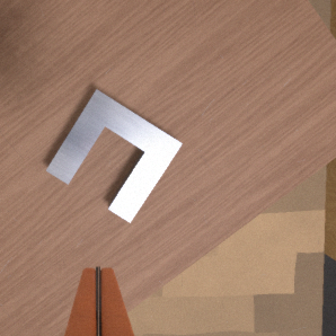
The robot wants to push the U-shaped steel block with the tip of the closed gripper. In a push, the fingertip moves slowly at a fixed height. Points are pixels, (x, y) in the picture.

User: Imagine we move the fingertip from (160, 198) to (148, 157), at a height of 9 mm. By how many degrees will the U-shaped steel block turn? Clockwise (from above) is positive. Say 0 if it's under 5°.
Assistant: -15

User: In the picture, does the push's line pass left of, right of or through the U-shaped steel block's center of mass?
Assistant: Right of it

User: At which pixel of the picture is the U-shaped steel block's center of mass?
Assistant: (116, 150)
